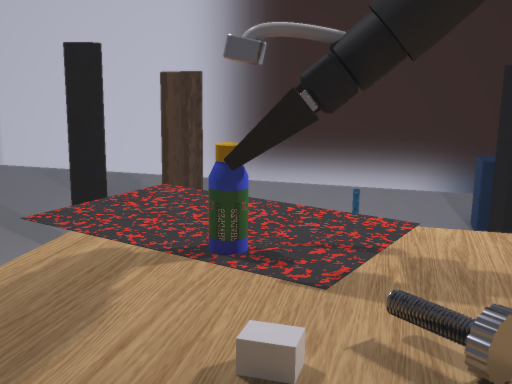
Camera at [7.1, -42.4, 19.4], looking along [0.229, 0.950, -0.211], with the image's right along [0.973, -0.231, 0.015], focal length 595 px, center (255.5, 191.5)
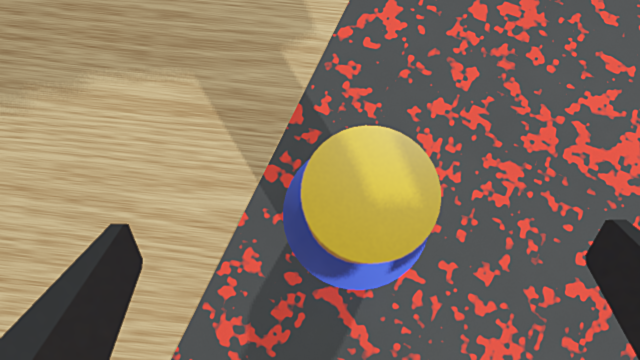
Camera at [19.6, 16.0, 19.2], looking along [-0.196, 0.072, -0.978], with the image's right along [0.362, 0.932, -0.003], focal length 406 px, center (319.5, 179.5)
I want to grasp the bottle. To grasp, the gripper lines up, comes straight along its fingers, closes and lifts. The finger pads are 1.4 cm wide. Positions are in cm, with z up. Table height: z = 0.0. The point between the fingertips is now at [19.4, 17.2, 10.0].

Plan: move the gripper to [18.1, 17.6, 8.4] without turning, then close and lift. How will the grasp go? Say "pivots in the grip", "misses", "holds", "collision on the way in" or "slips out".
holds

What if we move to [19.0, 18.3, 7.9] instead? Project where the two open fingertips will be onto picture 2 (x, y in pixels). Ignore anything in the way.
[202, 216] and [573, 213]

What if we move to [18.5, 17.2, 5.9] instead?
[182, 221] and [499, 219]

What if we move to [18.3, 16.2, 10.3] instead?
[74, 207] and [540, 203]

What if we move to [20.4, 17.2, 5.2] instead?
[206, 277] and [516, 275]

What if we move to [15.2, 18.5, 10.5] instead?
[131, 51] and [571, 47]
